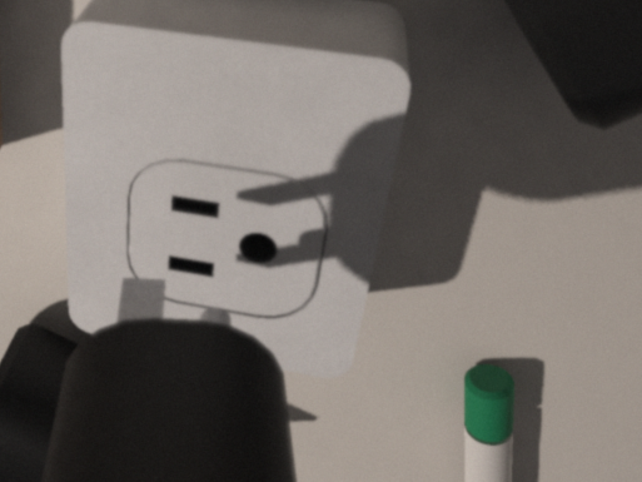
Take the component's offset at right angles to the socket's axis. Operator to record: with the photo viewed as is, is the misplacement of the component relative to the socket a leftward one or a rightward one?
Leftward

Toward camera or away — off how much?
4 mm away from the camera.

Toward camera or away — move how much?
4 mm toward the camera.

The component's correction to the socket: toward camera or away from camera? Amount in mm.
Toward camera, 4 mm.

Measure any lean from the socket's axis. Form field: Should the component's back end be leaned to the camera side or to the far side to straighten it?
The back end should be leaned 4° to the far side.

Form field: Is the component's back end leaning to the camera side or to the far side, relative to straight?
The back end leans 4° to the camera side.

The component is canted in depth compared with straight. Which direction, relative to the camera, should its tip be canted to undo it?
Toward the camera

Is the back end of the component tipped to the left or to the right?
right

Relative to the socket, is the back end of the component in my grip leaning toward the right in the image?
Yes

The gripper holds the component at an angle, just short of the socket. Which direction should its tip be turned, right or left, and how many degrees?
Right, 9 degrees
